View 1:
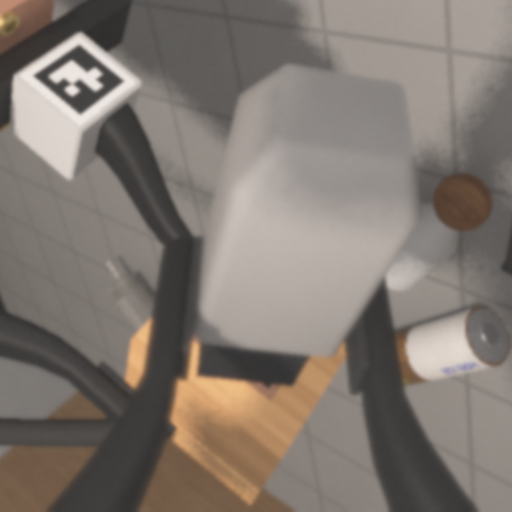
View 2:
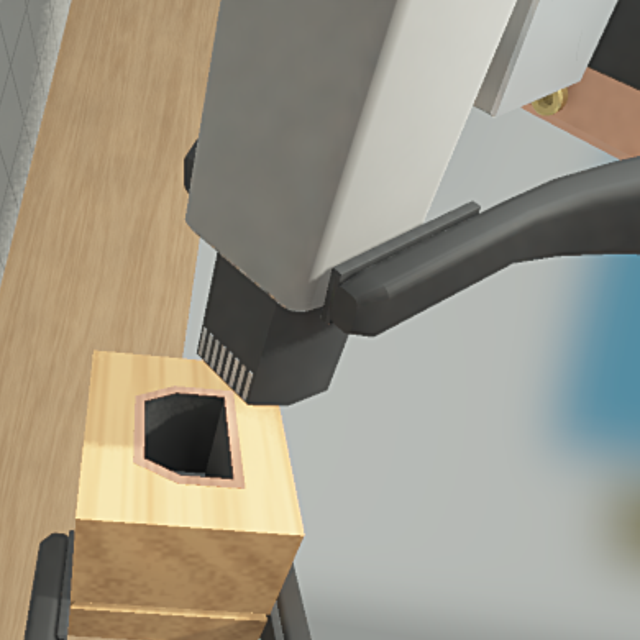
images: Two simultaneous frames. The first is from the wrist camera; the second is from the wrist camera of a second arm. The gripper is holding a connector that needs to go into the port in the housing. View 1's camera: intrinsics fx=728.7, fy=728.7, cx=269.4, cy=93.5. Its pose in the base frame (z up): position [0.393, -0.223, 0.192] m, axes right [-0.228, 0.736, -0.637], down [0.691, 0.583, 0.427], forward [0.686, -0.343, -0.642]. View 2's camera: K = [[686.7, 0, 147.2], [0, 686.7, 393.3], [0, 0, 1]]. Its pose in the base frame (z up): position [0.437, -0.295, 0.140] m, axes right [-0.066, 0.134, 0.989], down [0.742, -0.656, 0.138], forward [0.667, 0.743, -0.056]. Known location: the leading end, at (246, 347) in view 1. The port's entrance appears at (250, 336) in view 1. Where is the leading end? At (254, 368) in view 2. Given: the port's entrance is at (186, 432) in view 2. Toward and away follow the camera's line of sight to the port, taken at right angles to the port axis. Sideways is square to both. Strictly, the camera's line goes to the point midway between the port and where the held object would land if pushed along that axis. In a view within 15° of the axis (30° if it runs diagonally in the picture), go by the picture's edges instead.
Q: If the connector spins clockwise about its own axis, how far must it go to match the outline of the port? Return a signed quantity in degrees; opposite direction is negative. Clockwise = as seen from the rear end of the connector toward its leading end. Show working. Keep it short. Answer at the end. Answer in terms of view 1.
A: Across its leading end, its midline runs from (199, 342) to (292, 353)
Matched to the port, that would run from (208, 319) to (285, 377)
So it's rolled about 33° counterclockwise
Final answer: 33

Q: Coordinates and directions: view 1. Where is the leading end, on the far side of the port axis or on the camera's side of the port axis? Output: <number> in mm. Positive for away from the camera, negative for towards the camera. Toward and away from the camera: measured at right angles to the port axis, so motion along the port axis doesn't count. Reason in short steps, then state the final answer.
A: View 1: leading end at (246, 347), port at (250, 336)
View 2: leading end at (254, 368), port at (186, 432)
Let g be the gap along the axis, d the offset away from view 1's camera, and s the offset to the right in view 1
s ≈ 0.1 mm
In view 1 it looks -1.6 mm out along the axis: 0.45 g + 0.89 d = -1.6
In view 2 it looks 8.1 mm out along the axis: 0.71 g - 0.29 d + 0.64 s = 8.1
Solving: g = 8.8 mm, d = -6.2 mm
Final answer: -6.2
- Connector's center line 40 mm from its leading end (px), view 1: (322, 165)
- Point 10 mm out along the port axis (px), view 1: (263, 304)
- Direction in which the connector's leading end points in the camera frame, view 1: [-0.20, 0.67, 0.71]
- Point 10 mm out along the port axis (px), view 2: (201, 363)
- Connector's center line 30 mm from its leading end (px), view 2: (340, 66)
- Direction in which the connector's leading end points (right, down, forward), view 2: [-0.11, 0.74, 0.67]
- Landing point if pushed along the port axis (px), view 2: (238, 427)
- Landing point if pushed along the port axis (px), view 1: (235, 374)
